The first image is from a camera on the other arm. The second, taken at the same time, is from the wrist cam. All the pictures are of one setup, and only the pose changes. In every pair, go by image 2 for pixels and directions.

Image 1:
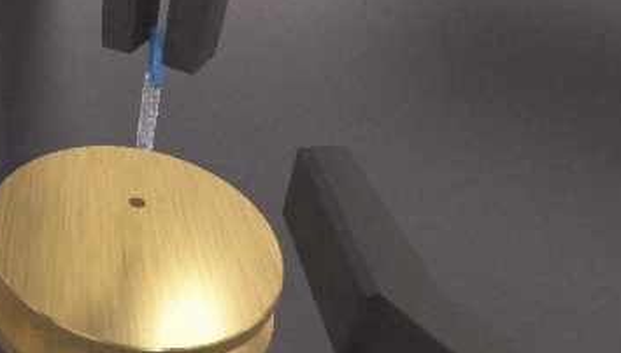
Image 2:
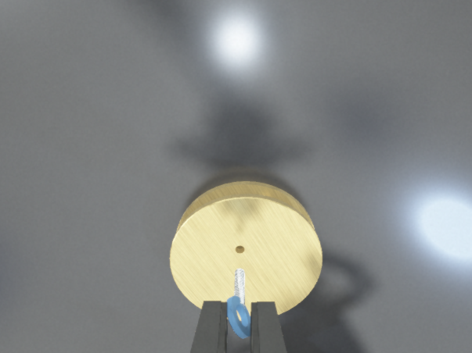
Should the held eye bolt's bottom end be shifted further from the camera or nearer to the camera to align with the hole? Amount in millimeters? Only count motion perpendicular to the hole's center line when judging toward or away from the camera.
0 mm
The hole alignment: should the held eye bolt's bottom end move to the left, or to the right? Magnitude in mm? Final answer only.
0 mm
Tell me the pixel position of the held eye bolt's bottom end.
(239, 272)
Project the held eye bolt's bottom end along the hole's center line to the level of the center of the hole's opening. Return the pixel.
(239, 249)
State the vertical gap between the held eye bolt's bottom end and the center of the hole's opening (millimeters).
16 mm

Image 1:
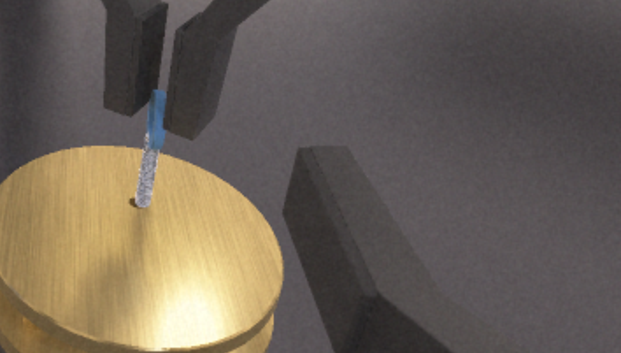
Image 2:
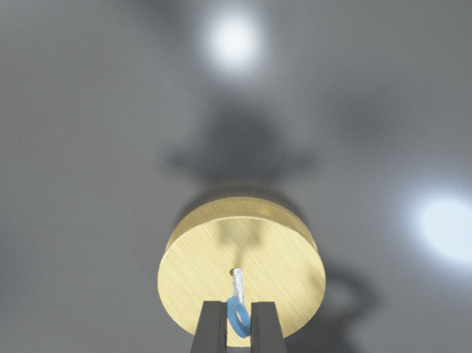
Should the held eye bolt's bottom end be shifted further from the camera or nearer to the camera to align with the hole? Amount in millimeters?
0 mm
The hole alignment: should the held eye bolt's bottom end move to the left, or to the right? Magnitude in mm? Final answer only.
left, 1 mm
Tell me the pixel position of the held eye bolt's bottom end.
(237, 272)
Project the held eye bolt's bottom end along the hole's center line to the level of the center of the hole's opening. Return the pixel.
(237, 271)
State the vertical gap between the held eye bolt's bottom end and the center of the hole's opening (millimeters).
0 mm

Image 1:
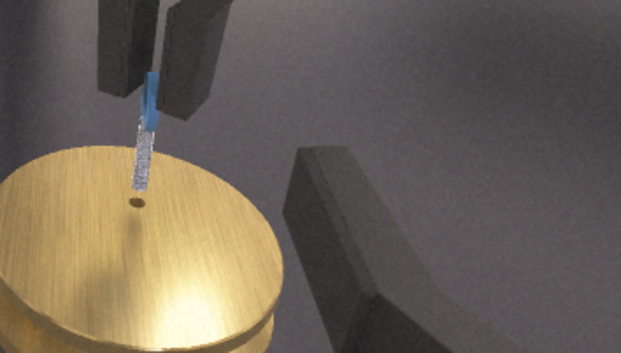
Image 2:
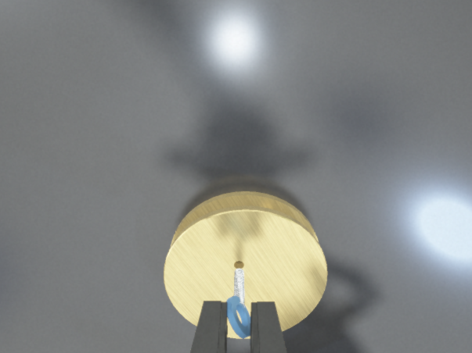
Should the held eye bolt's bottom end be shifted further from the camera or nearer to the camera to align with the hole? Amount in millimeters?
0 mm
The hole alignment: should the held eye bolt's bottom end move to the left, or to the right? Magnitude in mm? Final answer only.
0 mm
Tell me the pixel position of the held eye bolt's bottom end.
(239, 272)
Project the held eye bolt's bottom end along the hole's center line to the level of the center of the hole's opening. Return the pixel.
(239, 265)
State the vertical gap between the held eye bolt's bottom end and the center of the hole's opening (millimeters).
5 mm

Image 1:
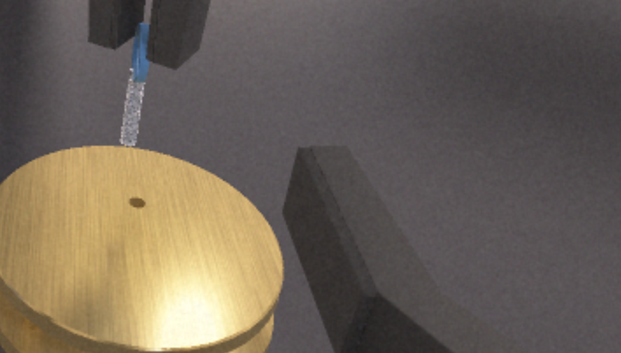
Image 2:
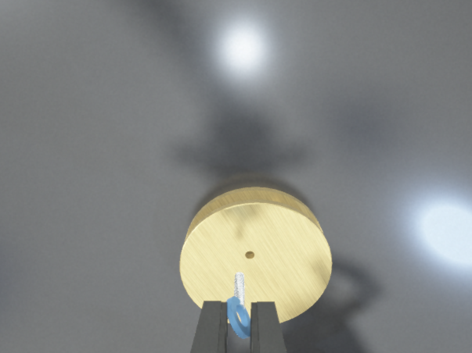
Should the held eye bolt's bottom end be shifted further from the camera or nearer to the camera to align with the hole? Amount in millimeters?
0 mm
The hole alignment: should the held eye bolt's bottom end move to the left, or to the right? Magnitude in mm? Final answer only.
right, 5 mm
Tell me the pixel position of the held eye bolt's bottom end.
(239, 275)
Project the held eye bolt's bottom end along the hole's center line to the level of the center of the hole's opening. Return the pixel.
(239, 254)
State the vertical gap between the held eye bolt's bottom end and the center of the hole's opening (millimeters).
15 mm
